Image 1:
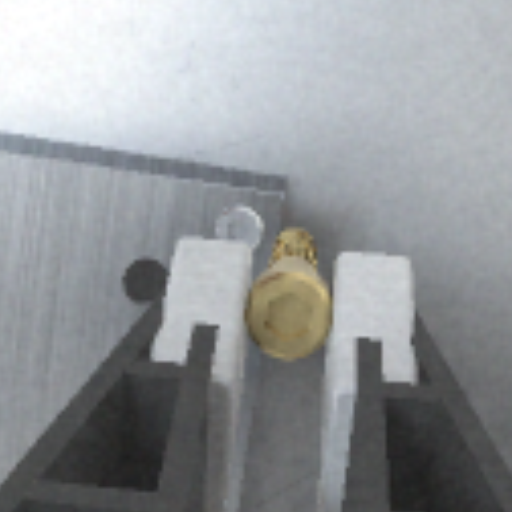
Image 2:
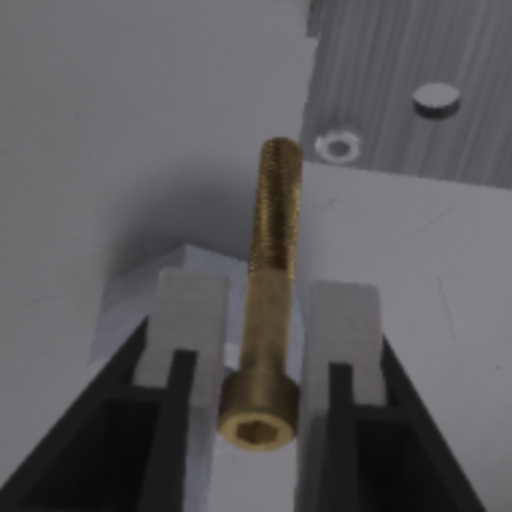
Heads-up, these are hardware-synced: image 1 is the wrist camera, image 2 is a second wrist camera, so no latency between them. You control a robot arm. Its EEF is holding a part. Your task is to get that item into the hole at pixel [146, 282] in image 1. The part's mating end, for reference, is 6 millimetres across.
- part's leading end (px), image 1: [294, 249]
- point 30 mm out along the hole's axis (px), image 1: [116, 326]
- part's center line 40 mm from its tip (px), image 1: [289, 306]
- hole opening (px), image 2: [436, 101]
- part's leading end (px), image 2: [282, 151]
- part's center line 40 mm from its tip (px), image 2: [260, 394]
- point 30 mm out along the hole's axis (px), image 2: [440, 270]
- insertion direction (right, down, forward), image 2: [0.04, -0.73, 0.68]
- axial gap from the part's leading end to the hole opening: 0.005 m
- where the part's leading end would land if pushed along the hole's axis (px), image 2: [284, 126]
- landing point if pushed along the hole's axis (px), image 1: [294, 244]
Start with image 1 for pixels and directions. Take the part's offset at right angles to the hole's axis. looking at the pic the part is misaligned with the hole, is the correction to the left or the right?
to the left
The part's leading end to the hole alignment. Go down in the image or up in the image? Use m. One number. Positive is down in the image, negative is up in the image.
+0.005
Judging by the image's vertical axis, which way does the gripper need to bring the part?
Down
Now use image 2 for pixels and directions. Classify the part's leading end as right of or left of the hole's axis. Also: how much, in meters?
left, 0.021 m
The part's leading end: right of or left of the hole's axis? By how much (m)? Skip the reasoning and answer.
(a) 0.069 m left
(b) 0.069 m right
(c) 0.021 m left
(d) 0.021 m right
c
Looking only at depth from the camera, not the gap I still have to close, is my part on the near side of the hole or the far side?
It's on the far side.
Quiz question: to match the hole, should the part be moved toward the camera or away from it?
Toward it
